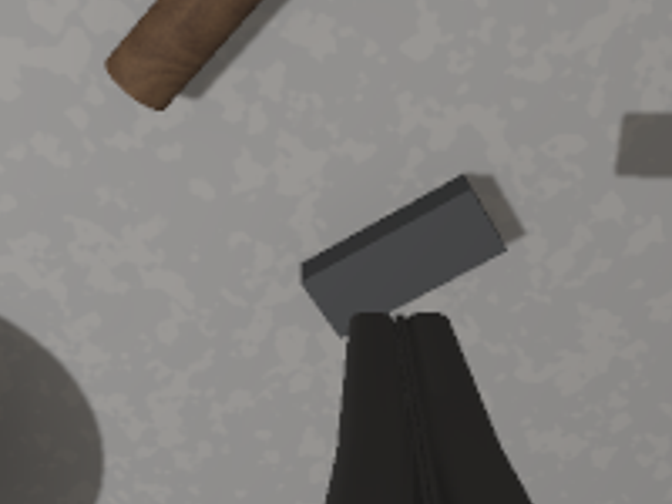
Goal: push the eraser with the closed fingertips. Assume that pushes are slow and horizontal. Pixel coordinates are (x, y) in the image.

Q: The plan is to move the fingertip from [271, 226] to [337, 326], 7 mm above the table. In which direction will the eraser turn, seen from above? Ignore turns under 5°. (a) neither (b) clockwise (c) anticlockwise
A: c
